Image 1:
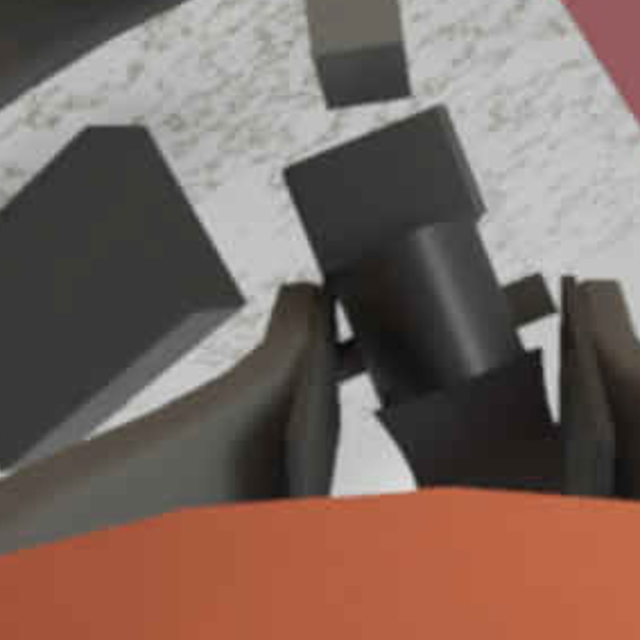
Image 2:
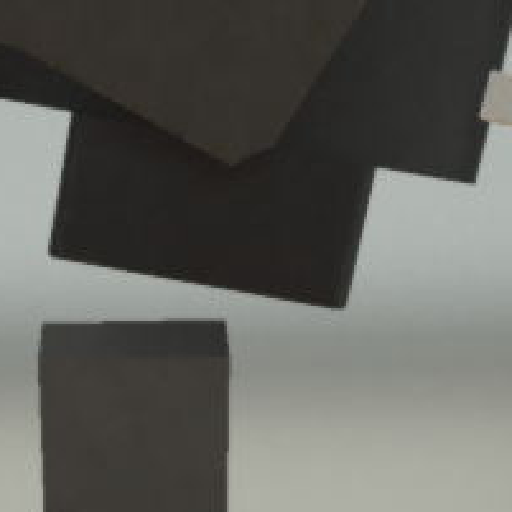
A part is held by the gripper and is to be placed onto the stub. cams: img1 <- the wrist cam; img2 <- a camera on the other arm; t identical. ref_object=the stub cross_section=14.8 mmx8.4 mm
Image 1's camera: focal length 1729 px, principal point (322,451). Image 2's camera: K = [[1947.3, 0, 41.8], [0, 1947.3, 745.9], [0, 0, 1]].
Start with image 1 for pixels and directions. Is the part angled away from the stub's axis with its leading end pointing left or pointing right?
left
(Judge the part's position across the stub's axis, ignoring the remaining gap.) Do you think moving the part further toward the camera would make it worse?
No
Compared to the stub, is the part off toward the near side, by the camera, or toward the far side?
Toward the far side, 5 mm.
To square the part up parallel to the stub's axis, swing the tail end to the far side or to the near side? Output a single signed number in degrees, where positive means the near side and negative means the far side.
11
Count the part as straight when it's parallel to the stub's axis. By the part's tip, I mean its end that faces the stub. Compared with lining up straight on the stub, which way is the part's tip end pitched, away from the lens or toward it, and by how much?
Toward the lens, 11°
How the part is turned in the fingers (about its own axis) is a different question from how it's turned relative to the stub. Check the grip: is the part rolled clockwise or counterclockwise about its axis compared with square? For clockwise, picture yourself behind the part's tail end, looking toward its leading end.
clockwise
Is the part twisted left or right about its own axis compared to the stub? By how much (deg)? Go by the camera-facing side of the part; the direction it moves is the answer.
right, 2°
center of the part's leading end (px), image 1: (361,151)
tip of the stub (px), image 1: (363,77)
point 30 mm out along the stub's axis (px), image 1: (405,395)
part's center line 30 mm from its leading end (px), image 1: (478,446)
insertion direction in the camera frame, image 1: [-0.12, -0.98, 0.15]
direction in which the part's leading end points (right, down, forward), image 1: [-0.37, -0.93, -0.03]
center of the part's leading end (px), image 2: (194,276)
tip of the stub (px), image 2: (133,339)
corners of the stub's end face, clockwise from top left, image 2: (41,322), (225,319), (230,356), (37,360)
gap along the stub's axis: 5 mm
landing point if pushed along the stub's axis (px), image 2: (193,343)
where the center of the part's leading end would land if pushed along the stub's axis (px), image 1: (354,97)
